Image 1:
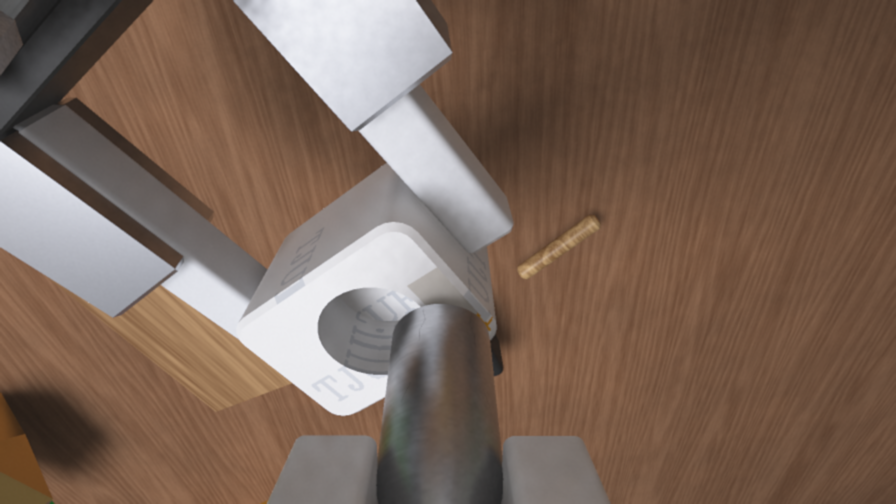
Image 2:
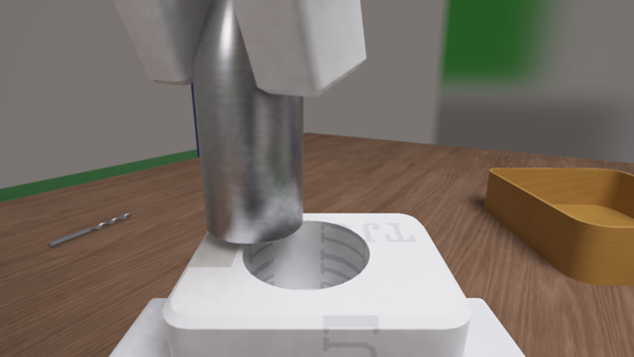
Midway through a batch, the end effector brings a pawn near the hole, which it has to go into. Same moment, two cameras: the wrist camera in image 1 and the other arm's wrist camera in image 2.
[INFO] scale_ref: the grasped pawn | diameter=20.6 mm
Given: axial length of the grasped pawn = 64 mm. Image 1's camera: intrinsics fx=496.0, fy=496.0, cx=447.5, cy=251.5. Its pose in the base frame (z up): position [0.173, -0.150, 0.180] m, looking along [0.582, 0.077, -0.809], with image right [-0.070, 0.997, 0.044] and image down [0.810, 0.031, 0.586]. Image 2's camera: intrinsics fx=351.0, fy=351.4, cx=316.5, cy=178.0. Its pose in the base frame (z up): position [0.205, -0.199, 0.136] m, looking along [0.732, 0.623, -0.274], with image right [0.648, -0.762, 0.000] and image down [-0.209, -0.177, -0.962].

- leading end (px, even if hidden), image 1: (440, 339)
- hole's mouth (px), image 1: (375, 333)
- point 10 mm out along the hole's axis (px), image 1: (368, 367)
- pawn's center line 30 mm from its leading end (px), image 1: (439, 470)
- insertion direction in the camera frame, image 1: [0.00, -0.53, 0.85]
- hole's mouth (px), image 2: (306, 249)
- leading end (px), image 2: (255, 222)
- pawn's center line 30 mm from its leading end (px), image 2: (249, 79)
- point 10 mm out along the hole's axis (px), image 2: (305, 203)
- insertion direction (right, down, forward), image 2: [0.00, 0.94, 0.35]
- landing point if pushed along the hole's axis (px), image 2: (256, 228)
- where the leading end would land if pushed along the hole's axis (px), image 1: (441, 334)

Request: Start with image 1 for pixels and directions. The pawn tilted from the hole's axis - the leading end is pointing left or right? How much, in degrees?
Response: left, 0.9°

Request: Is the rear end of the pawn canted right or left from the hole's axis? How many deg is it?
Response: right, 0.9°

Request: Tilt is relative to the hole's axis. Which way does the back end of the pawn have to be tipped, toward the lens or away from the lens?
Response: Toward the lens

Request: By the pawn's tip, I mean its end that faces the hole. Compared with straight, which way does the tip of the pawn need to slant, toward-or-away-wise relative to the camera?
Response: Away from the camera

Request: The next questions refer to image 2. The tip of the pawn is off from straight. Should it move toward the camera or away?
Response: away

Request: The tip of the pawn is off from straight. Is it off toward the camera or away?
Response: toward
